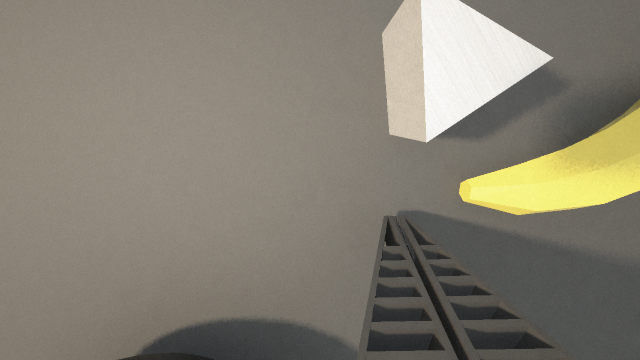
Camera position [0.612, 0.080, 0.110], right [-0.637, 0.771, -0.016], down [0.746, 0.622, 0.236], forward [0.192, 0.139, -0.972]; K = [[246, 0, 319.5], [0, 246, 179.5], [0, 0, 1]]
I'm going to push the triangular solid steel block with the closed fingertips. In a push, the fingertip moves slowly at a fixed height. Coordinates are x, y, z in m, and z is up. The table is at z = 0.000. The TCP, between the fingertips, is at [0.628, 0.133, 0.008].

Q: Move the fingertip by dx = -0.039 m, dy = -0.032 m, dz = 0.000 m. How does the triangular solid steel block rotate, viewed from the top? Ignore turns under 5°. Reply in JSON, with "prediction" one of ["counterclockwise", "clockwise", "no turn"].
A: {"prediction": "clockwise"}
